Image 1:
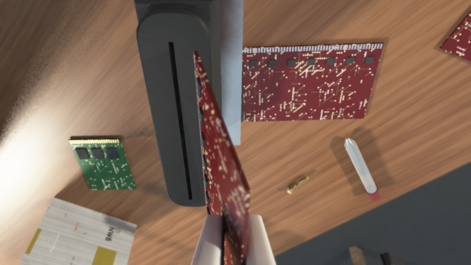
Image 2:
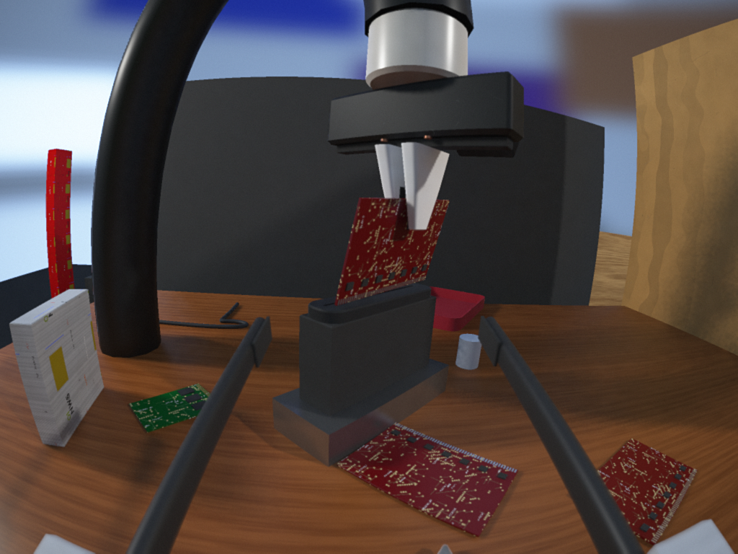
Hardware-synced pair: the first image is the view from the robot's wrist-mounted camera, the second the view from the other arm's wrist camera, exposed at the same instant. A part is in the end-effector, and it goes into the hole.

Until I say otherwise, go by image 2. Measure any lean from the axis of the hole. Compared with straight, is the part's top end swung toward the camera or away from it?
The top end is swung toward the camera.

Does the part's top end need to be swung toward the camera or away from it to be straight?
The top end needs to be swung away from the camera.

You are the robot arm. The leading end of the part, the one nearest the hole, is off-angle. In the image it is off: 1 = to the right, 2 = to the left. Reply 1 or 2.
2

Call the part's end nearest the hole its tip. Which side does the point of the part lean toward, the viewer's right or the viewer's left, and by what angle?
The viewer's left, 11°

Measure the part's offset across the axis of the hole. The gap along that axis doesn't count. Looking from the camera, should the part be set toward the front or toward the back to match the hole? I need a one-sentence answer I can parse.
It should be set toward the back.

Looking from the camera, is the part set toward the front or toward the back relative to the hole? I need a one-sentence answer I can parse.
It is set toward the front.

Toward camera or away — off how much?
6.0 mm toward the camera.

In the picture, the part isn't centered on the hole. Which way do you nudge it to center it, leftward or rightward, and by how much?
Leftward, 8.1 mm

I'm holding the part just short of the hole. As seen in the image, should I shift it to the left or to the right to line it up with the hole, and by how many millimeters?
To the left, 8.1 mm

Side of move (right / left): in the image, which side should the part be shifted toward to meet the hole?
Left
